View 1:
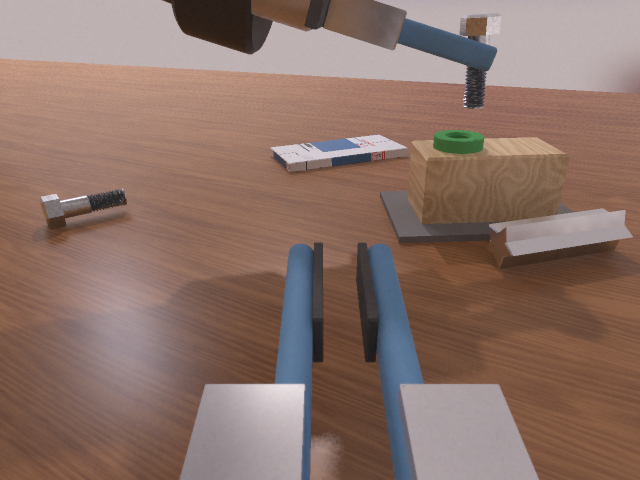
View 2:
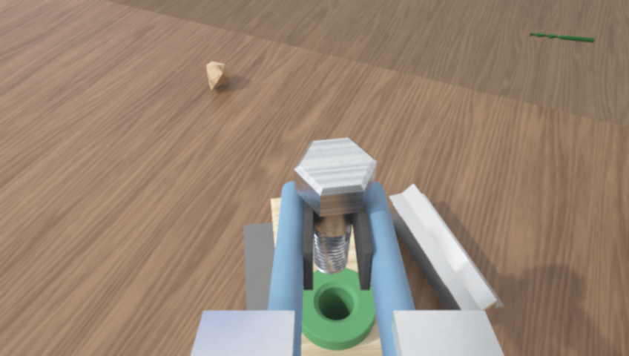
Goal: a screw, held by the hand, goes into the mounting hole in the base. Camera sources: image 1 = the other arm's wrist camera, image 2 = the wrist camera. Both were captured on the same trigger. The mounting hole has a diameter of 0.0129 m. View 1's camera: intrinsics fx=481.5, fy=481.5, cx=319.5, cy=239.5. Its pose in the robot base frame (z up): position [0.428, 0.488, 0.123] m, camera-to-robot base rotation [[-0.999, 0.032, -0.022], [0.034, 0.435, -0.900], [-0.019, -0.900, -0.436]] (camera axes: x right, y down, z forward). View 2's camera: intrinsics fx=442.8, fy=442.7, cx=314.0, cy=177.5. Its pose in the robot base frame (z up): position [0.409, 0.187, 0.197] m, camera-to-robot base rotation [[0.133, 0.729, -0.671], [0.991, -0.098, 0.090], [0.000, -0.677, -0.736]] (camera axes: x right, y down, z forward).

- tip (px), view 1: [473, 106]
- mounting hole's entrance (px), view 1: [458, 135]
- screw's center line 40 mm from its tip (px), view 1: [479, 32]
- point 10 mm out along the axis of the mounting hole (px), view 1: [460, 118]
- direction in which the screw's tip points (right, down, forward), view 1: [0.06, 0.90, 0.43]
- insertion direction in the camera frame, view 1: [0.02, 0.90, 0.44]
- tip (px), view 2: [330, 259]
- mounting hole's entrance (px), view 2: [336, 301]
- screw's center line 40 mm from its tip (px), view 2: [334, 184]
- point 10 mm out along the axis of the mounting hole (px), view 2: [337, 287]
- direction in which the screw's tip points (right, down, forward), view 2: [0.00, 0.65, 0.76]
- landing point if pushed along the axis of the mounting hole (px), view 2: [329, 283]
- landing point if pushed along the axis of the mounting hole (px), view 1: [470, 134]
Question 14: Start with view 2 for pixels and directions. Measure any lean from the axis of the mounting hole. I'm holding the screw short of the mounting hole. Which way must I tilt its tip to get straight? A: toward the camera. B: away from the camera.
A
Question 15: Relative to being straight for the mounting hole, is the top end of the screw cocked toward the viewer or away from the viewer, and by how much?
Toward the viewer, 2.3°
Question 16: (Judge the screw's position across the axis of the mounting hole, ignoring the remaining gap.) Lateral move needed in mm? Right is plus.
3 mm
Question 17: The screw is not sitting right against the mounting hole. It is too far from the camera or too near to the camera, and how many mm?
Too far from the camera, by 7 mm.
